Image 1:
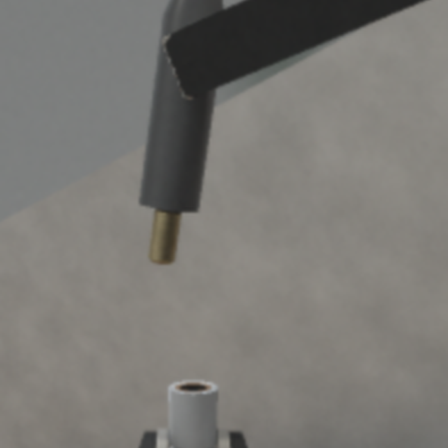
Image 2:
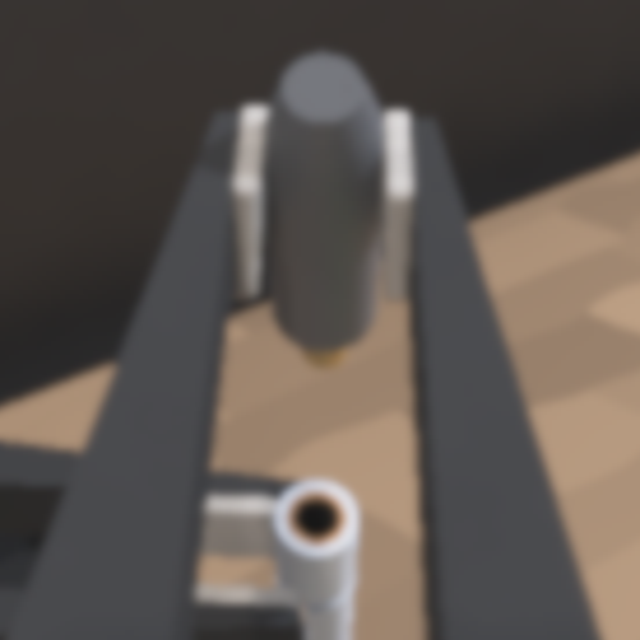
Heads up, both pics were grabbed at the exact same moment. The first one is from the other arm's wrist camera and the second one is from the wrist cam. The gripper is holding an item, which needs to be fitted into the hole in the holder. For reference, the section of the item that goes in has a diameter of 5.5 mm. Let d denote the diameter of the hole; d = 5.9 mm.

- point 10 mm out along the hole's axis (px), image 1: (193, 340)
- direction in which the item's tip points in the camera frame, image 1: [-0.14, 0.96, 0.26]
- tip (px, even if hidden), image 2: (324, 350)
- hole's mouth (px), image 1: (193, 387)

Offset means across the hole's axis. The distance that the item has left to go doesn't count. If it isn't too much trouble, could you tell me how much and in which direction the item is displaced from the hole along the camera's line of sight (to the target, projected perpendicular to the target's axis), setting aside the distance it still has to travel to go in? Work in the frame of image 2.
6.4 mm away from the camera
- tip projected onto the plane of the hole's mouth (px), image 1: (162, 387)
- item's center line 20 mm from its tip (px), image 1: (175, 161)

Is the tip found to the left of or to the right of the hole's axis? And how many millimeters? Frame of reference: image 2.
right, 0.2 mm

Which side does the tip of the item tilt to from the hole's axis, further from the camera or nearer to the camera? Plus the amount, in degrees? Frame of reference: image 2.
further, 8 degrees

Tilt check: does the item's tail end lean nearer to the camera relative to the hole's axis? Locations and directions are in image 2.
yes
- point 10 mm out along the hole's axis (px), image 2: (318, 473)
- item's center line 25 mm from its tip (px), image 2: (324, 240)
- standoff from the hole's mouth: 25.8 mm
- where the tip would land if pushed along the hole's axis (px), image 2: (320, 472)
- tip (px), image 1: (161, 263)
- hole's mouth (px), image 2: (316, 517)
